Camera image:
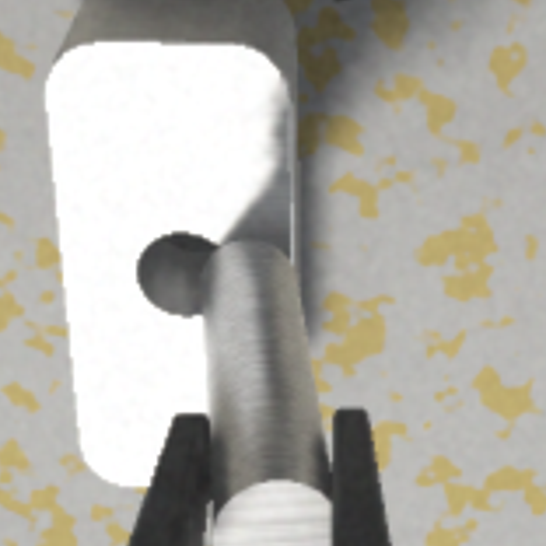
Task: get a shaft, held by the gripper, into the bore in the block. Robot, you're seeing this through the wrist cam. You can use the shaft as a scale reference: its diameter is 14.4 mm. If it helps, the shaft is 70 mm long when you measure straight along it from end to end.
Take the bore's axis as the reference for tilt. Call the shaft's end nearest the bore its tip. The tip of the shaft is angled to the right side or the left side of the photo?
It is angled to the left side.
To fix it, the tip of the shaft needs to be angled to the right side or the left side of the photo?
It needs to be angled to the right side.
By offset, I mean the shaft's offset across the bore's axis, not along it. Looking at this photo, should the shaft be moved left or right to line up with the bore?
It should be moved left.
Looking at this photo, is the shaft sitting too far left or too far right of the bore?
It's sitting too far right.
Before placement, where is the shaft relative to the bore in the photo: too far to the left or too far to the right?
It's too far to the right.
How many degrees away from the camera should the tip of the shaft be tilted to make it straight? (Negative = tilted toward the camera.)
-4°
